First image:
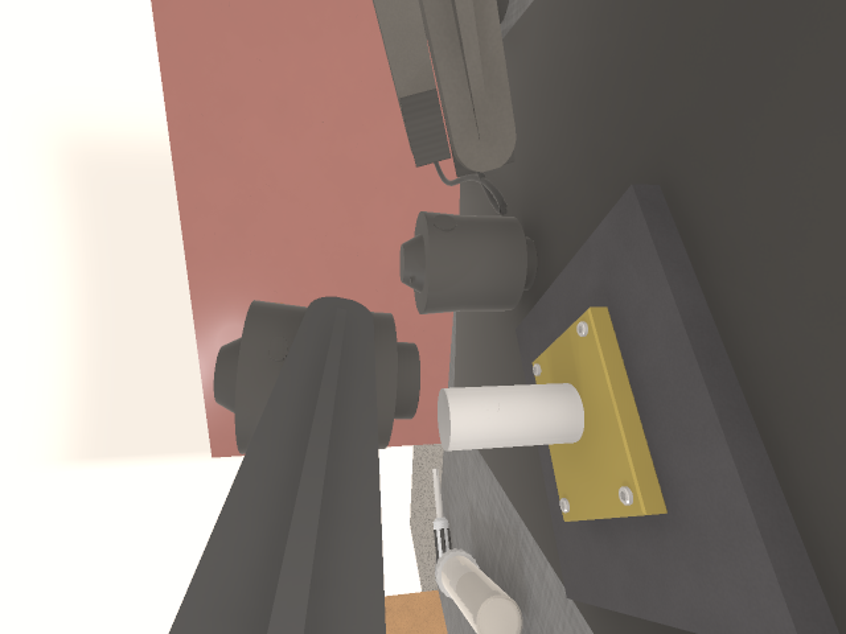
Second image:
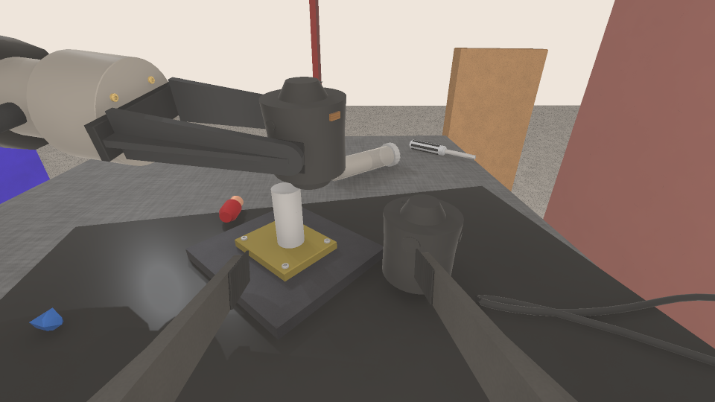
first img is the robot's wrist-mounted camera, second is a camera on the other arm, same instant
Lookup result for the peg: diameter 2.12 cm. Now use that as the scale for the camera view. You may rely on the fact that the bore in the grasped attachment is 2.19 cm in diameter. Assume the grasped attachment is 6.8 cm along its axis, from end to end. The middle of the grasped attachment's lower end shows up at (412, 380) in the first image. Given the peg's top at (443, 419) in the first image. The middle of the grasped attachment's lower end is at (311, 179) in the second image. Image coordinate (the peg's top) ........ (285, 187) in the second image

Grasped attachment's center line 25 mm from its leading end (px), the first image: (345, 378)
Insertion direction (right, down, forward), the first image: [0.99, -0.01, 0.17]
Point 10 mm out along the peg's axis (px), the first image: (415, 420)
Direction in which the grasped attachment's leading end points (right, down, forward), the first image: [0.97, 0.06, 0.22]
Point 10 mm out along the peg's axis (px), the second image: (284, 175)
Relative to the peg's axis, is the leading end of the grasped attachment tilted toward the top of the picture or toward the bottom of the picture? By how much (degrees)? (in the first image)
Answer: 4° down
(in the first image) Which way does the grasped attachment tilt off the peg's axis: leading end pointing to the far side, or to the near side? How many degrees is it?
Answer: 3° to the far side
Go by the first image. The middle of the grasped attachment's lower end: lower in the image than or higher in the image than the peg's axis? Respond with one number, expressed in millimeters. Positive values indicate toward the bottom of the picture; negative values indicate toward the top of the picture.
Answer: -14.3
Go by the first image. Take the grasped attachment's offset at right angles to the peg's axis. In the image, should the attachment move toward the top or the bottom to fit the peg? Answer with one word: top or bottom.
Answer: bottom
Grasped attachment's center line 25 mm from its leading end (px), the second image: (308, 147)
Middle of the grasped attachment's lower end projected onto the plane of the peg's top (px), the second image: (311, 190)
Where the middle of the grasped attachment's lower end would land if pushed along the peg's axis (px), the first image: (433, 379)
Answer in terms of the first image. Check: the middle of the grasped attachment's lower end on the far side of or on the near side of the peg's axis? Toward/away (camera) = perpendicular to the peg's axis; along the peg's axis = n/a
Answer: Far side
